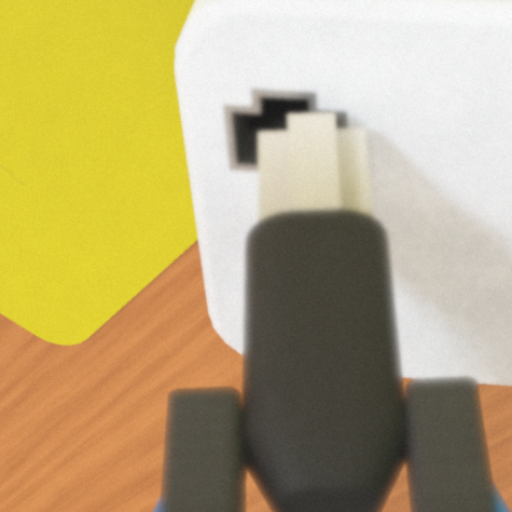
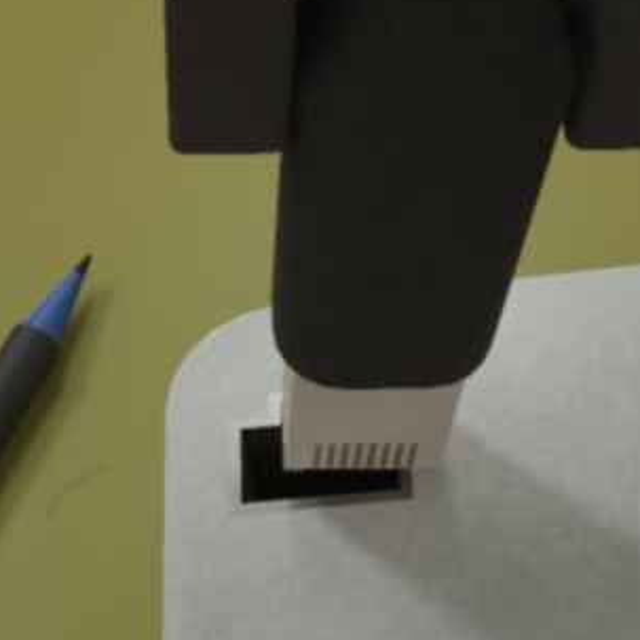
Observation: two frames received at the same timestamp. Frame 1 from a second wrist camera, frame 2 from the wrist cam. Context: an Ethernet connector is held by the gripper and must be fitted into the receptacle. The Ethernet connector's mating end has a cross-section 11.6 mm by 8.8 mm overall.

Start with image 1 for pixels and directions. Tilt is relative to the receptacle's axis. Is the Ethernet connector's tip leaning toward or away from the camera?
It's leaning toward the camera.

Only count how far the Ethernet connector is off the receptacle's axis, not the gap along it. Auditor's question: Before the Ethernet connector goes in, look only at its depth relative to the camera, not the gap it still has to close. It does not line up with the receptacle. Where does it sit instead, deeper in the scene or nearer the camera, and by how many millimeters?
Nearer the camera, 1 mm

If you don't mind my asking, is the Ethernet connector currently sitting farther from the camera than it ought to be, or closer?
closer

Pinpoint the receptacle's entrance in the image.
x=286, y=141

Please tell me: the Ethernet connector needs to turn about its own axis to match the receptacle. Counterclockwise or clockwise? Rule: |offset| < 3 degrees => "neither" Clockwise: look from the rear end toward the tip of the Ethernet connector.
neither

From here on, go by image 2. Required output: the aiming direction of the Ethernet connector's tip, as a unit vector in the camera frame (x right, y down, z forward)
[0.01, 0.43, 0.90]

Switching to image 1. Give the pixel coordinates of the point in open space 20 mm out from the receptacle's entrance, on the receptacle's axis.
x=256, y=257

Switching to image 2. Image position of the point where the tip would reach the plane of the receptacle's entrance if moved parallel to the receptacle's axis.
x=361, y=449

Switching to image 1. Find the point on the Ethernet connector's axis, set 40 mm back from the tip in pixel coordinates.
x=325, y=454

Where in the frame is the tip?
x=312, y=152

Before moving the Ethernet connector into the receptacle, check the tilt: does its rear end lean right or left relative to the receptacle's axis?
Right

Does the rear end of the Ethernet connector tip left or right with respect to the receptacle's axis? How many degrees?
Right, 10.1 degrees

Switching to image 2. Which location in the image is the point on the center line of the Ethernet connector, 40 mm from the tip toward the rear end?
x=432, y=32

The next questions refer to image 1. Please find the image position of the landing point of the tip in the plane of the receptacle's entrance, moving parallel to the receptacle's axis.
x=315, y=139

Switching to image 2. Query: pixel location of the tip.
x=359, y=431

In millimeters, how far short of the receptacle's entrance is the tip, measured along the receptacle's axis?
2 mm

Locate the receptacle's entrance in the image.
x=318, y=458

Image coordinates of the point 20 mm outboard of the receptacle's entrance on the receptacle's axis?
x=289, y=287
